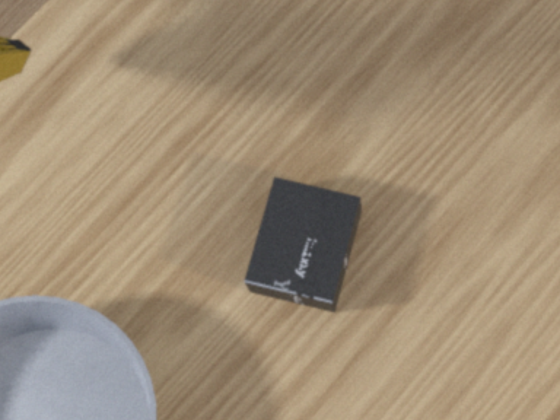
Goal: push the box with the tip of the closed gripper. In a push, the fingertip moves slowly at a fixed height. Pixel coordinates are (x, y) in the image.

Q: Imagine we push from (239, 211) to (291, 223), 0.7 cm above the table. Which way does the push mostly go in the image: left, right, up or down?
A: right

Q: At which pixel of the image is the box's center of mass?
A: (304, 245)

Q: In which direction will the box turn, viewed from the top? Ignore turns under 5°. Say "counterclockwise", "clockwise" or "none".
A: clockwise
